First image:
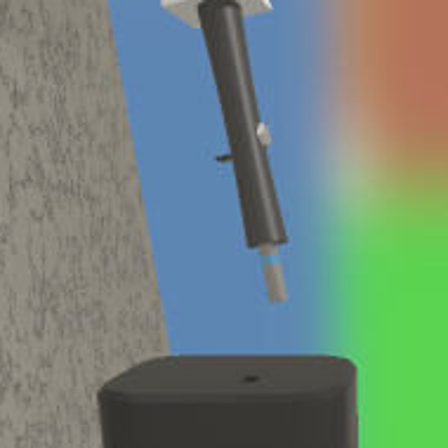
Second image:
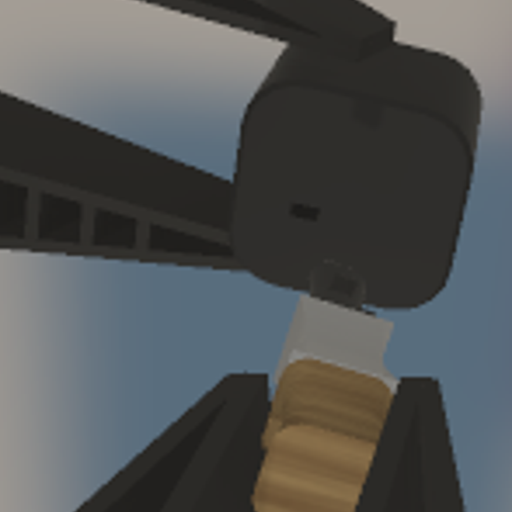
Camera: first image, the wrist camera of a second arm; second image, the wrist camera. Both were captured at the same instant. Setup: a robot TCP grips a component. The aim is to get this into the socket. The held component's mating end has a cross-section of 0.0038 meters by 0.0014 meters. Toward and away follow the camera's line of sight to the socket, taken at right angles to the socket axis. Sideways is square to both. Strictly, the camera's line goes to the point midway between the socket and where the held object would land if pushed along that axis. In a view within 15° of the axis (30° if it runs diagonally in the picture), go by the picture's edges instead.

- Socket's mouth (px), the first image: (250, 379)
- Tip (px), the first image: (279, 301)
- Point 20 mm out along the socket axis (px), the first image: (239, 203)
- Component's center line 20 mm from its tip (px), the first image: (244, 130)
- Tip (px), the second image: (338, 268)
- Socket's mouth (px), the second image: (304, 212)
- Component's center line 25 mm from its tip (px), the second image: (335, 327)
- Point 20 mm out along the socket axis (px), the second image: (278, 273)
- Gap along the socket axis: 8.6 mm
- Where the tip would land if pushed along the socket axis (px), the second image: (347, 243)
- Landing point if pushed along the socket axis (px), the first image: (282, 370)
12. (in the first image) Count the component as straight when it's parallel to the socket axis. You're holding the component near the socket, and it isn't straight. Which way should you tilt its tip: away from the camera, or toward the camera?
away
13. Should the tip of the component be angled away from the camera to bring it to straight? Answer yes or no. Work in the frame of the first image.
yes
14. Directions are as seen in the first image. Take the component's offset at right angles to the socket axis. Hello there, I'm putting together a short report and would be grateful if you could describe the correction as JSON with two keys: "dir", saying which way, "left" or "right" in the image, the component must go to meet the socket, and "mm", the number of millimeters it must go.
{"dir": "left", "mm": 4.0}
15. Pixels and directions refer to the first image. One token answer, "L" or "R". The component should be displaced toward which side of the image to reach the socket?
L
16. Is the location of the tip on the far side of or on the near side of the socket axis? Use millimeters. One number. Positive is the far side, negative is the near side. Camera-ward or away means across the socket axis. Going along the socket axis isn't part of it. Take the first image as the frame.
+5.6
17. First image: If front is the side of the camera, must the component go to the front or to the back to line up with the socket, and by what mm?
To the front, 5.6 mm.
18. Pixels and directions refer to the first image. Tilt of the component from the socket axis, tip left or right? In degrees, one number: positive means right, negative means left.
+9
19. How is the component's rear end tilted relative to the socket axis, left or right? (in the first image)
Left
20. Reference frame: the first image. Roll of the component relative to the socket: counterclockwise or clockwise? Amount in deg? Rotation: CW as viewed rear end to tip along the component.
Can't tell exactly from this view: somewhere between 19° clockwise and 9° counterclockwise. A closer look or another angle would help.
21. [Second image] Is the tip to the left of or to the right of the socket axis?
Right
